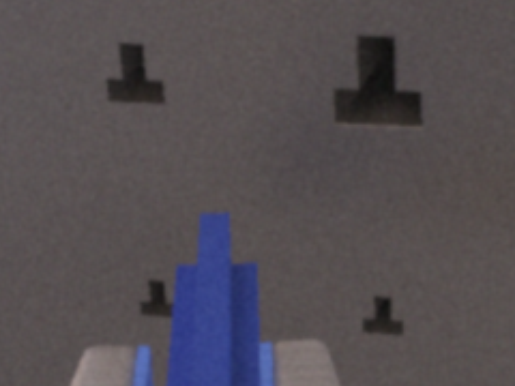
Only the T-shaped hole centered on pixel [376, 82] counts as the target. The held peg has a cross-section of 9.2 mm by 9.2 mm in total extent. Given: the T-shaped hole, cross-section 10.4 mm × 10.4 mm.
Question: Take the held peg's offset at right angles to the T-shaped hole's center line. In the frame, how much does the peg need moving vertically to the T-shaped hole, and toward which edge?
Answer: 16.6 mm, toward the top edge
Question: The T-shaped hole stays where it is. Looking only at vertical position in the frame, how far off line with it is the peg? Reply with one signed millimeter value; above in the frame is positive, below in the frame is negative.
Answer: -16.6 mm
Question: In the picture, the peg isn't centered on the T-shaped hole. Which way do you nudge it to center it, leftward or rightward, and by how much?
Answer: Rightward, 15.2 mm
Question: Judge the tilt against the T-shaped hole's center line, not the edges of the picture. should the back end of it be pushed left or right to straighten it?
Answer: left
